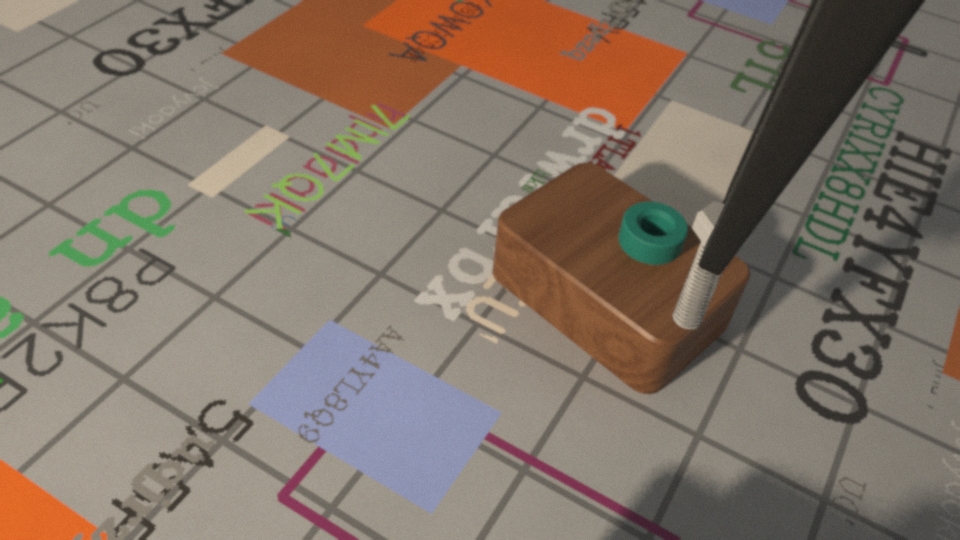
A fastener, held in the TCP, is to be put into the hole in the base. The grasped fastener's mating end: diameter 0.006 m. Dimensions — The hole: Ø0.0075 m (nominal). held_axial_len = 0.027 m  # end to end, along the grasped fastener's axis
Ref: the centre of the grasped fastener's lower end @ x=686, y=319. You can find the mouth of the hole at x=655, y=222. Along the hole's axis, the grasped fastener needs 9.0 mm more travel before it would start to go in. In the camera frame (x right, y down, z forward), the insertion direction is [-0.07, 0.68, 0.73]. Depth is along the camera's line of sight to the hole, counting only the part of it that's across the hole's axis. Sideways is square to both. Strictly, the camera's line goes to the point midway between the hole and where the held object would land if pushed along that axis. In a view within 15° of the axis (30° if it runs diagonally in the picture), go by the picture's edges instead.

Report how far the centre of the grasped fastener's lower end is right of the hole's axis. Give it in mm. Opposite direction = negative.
13.1
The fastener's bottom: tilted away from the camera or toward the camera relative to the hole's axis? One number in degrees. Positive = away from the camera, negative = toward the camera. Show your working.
Bottom at x=686, y=319
10 mm back along its center line: x=701, y=283
If it were straight, that would be at x=699, y=287
The difference has a component of 4.4 px away from the camera
At about 3.61 px/mm, that's 4.4 / 3.61 = 1.2 mm
Its top leans asin(1.2 / 10) = 7° that way, so its bottom points toward the camera
Final answer: -7
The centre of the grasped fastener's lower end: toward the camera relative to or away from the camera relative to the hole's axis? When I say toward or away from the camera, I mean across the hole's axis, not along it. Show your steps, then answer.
Bottom at x=686, y=319, hole at x=655, y=222
Gap along the axis ≈ 9.0 mm
Pushed straight in, it lands at x=676, y=346
Its miss has a component of 110.7 px toward the camera
Scale that way ≈ 3.13 px/mm
Offset = 110.7 / 3.13 = 35.4 mm
Final answer: toward
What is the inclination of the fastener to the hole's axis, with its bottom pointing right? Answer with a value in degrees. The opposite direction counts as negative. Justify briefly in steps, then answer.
Bottom at x=686, y=319
10 mm back along its center line: x=701, y=283
If it were straight, that would be at x=699, y=287
The difference has a component of 0.8 px right
At about 5.25 px/mm, that's 0.8 / 5.25 = 0.2 mm
Its top leans asin(0.2 / 10) = 1° that way, so its bottom points left
Final answer: -1
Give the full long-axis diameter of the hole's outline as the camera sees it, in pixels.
31
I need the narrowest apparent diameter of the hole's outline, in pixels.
21
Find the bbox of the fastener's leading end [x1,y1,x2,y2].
[672, 309, 700, 329]
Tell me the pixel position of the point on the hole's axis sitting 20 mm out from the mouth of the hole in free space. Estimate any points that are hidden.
x=675, y=159
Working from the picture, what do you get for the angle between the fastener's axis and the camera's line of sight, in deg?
50
